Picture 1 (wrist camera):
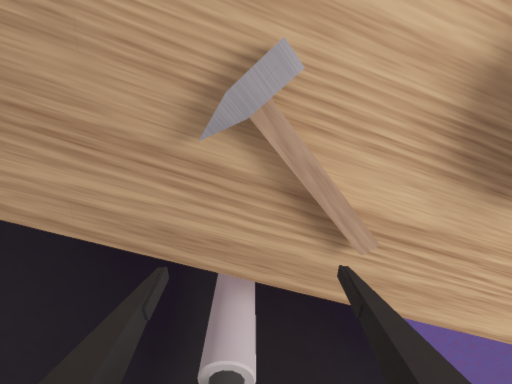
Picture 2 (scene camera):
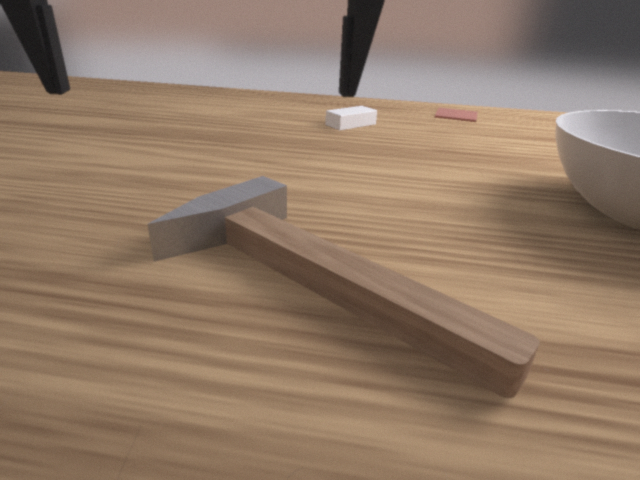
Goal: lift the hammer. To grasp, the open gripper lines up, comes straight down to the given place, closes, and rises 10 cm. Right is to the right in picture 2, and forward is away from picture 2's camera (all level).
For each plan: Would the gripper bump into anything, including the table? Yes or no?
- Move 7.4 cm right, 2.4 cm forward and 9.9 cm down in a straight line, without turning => No
